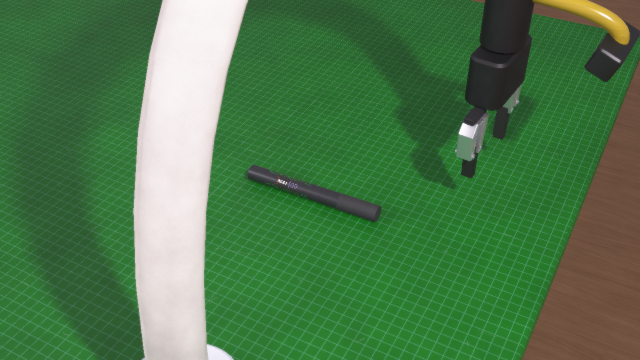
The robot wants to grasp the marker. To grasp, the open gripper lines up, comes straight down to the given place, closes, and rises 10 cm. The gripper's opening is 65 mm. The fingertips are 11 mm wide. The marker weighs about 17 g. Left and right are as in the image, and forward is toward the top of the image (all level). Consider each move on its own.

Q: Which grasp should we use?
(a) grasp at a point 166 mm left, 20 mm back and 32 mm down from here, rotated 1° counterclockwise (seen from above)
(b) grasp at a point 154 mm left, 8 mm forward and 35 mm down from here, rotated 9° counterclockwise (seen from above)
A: (a)
